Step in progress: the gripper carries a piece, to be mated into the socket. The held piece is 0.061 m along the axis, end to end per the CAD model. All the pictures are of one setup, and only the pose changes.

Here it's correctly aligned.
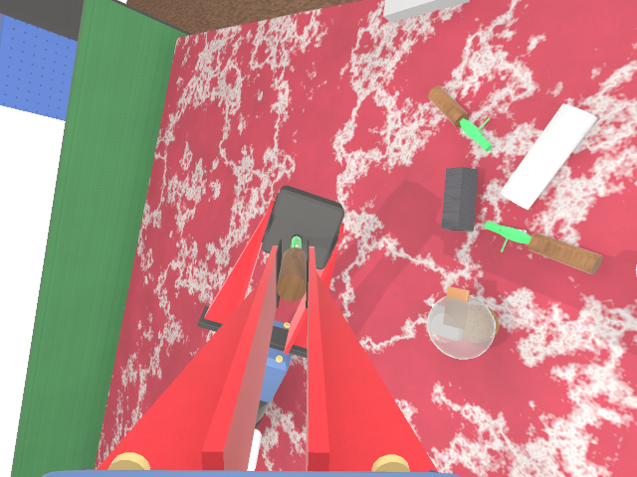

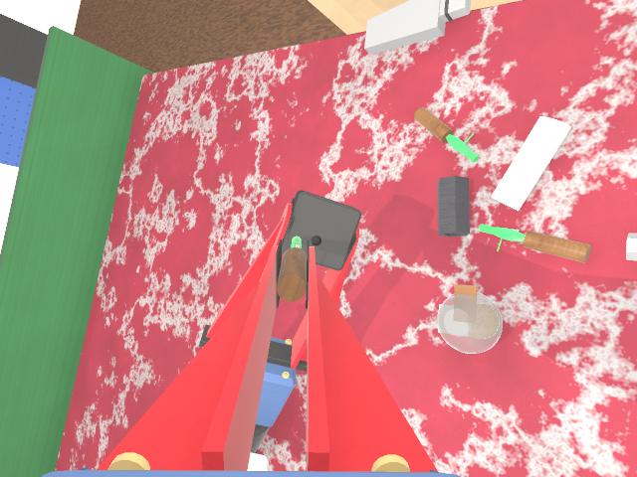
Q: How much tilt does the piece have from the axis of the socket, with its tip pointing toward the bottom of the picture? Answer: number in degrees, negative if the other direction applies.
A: -6
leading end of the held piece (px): (296, 240)
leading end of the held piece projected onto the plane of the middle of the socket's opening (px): (295, 239)

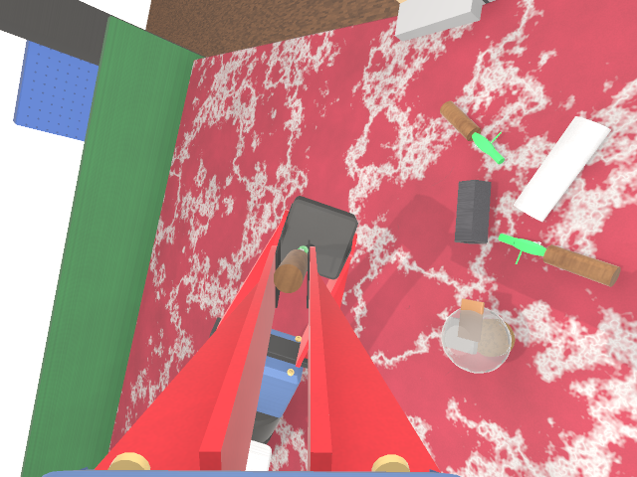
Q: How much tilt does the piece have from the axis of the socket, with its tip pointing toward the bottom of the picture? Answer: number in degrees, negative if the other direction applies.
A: +5
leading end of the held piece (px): (303, 250)
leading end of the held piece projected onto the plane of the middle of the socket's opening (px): (303, 248)

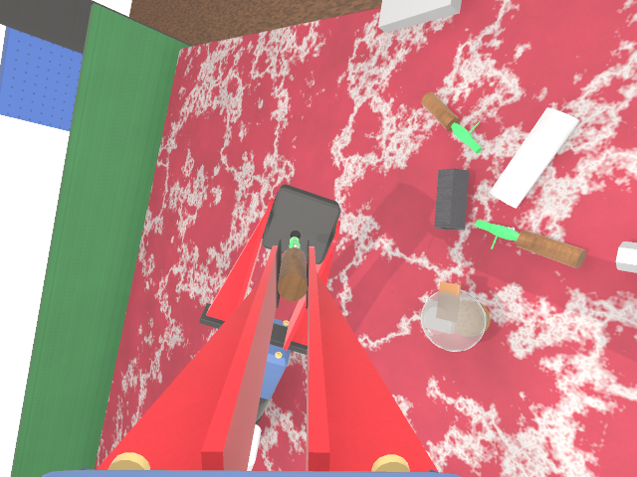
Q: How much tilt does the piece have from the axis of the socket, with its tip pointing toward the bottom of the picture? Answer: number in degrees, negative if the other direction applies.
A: -1
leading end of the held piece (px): (294, 241)
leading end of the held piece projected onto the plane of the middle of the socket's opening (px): (295, 235)

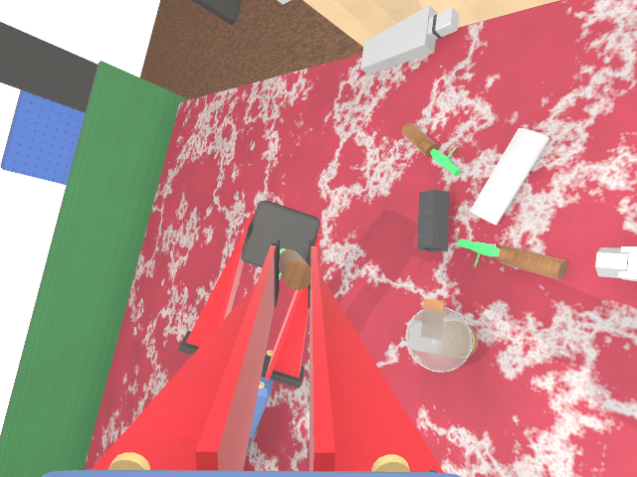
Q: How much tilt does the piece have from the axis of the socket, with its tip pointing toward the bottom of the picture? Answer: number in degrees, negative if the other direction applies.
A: +1
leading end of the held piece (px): (283, 253)
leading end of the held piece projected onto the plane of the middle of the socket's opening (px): (284, 250)

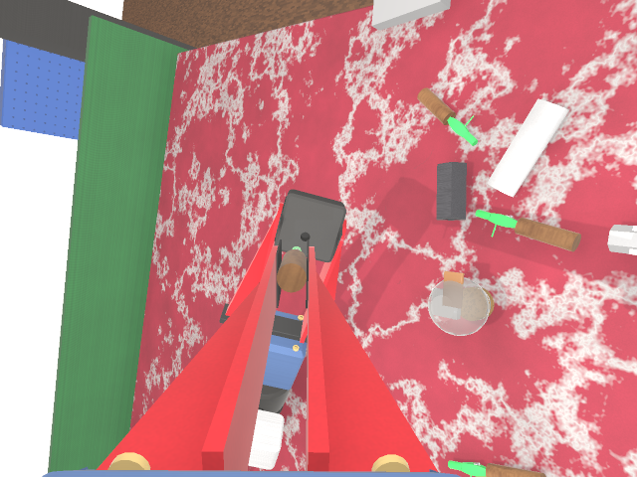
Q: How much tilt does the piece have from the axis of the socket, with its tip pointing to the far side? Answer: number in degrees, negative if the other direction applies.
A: +9
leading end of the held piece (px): (296, 250)
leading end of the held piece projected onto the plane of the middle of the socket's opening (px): (298, 236)

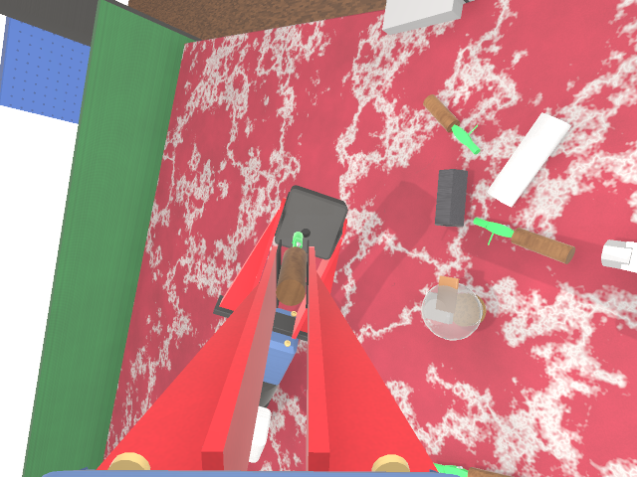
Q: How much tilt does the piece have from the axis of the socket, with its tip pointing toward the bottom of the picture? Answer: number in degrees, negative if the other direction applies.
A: -4
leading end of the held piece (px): (298, 235)
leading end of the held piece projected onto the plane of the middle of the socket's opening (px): (299, 222)

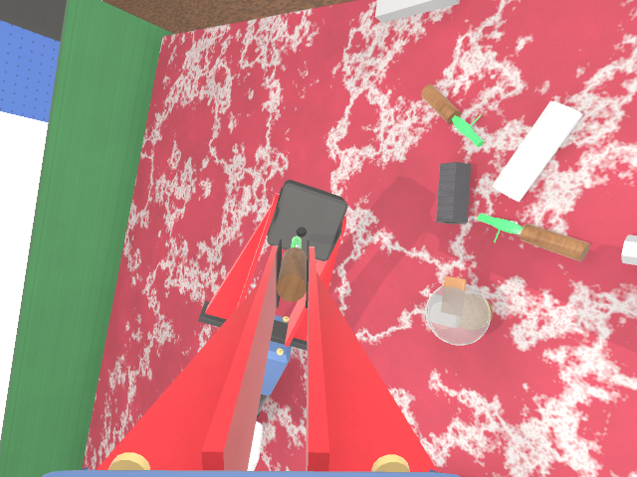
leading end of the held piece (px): (296, 240)
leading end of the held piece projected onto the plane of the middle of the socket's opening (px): (296, 235)
